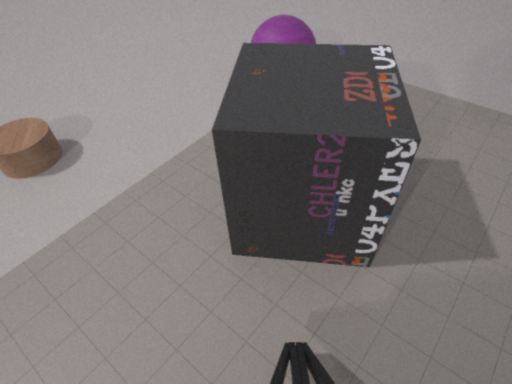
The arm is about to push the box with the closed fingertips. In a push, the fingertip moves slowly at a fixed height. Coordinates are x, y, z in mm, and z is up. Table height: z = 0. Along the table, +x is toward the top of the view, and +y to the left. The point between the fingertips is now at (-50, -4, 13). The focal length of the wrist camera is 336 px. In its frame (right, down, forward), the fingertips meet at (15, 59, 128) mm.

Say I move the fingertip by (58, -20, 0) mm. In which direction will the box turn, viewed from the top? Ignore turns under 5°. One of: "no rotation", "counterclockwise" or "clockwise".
counterclockwise

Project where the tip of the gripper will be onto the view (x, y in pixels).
(325, 225)

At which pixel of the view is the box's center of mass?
(306, 156)

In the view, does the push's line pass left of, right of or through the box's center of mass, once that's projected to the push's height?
Right of it
